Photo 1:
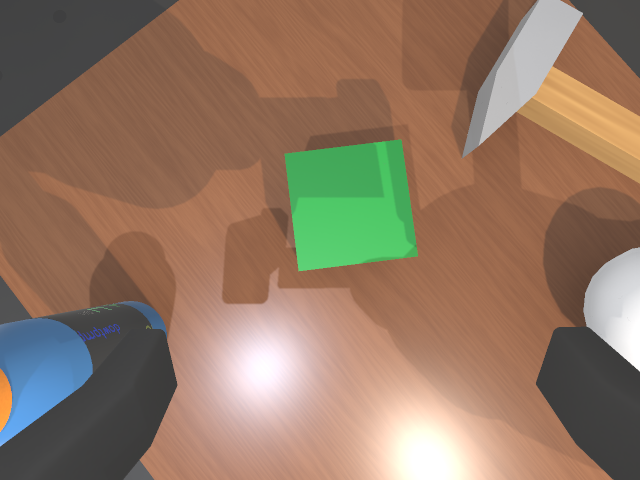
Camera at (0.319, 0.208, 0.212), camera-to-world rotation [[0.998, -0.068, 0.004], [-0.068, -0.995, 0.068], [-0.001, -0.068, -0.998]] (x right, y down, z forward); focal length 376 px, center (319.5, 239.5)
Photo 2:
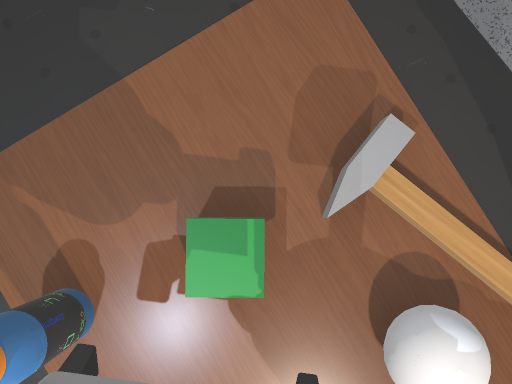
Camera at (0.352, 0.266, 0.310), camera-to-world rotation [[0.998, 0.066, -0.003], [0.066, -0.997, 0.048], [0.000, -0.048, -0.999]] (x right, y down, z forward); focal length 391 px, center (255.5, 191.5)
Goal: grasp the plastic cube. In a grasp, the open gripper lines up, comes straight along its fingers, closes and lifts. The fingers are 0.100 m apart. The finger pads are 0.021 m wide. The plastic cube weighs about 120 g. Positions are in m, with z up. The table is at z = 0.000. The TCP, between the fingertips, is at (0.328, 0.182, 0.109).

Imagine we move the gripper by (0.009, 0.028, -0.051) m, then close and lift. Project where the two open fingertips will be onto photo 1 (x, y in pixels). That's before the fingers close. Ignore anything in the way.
(239, 256) and (483, 255)

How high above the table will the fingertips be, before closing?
0.058 m

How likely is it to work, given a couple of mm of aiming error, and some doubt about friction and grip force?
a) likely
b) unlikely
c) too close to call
b

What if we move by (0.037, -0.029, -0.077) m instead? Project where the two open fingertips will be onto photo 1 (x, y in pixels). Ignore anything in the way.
(318, 376) and (531, 375)

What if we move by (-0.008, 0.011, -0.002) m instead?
(144, 318) and (507, 316)

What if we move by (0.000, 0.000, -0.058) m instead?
(225, 325) and (462, 324)

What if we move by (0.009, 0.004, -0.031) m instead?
(231, 324) and (515, 322)

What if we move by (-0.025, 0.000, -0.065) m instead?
(172, 326) and (399, 325)

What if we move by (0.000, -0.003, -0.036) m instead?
(211, 344) and (485, 342)

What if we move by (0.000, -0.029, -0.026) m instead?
(206, 428) and (507, 427)

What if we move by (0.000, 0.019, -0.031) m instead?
(204, 282) and (485, 280)
